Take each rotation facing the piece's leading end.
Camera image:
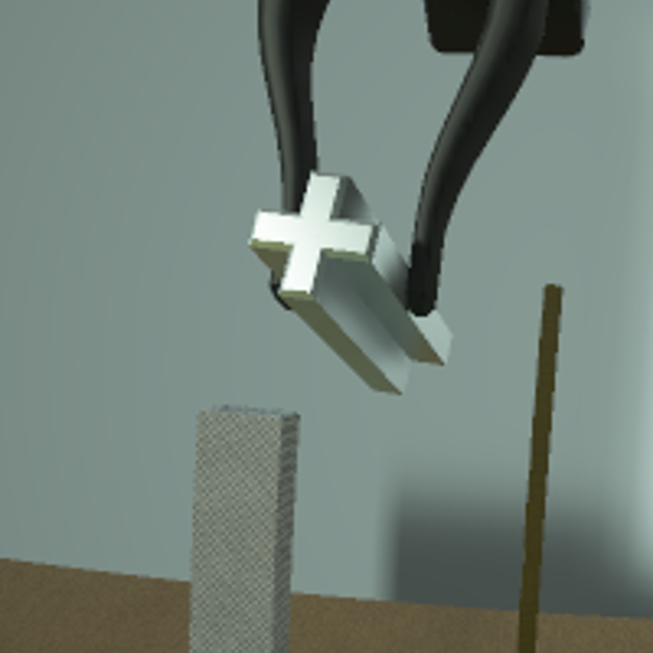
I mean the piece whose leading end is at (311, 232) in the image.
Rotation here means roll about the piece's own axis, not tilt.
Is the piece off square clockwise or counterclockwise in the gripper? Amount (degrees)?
Clockwise, 6°
